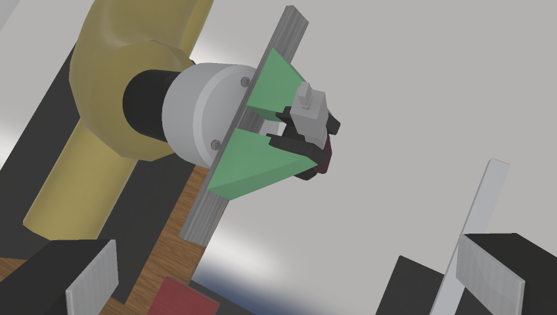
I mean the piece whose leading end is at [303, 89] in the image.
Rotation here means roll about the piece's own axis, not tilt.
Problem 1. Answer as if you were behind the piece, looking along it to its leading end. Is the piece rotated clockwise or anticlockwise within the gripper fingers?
clockwise
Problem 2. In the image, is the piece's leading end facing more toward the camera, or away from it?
toward
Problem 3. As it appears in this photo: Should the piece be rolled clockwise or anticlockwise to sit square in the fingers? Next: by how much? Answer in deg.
clockwise, 7°
